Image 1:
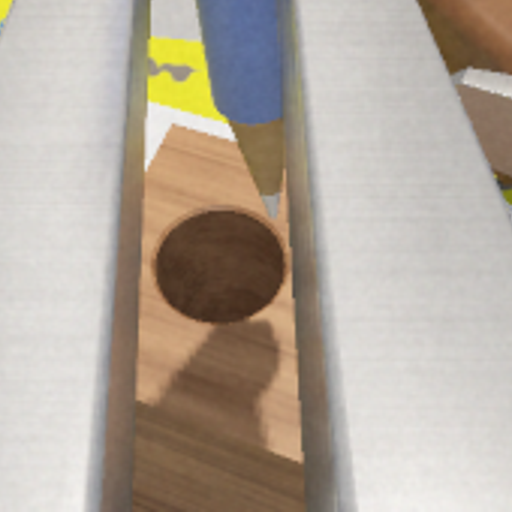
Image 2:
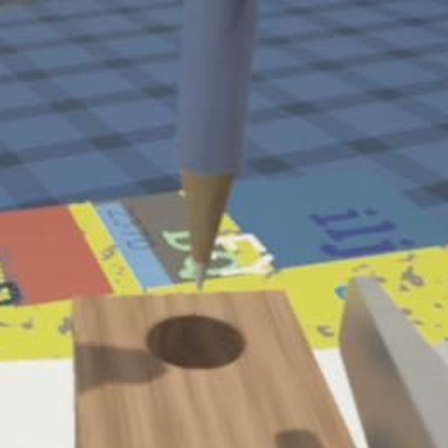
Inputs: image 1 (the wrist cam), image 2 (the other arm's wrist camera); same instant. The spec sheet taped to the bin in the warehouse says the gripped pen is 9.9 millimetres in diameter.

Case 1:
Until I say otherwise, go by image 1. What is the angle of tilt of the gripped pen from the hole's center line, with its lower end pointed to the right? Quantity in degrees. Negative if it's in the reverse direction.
4
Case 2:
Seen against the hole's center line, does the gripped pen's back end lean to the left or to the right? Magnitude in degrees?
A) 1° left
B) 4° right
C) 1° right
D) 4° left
D
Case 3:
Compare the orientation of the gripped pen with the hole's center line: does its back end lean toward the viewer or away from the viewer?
away
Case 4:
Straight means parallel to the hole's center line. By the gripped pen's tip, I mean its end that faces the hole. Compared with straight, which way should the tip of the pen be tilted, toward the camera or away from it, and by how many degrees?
Away from the camera, 3°
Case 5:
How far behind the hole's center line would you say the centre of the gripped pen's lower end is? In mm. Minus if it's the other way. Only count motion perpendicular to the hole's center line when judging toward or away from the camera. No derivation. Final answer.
-5
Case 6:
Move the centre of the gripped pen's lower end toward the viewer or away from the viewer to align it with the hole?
away
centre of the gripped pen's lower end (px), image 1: (273, 215)
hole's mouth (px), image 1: (219, 262)
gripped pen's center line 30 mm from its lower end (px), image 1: (246, 27)
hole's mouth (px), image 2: (195, 338)
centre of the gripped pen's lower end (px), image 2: (198, 289)
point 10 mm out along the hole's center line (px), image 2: (198, 290)
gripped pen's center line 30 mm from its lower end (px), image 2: (213, 98)
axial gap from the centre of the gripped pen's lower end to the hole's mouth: 15 mm
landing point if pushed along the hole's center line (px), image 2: (193, 368)
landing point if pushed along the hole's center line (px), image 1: (277, 293)
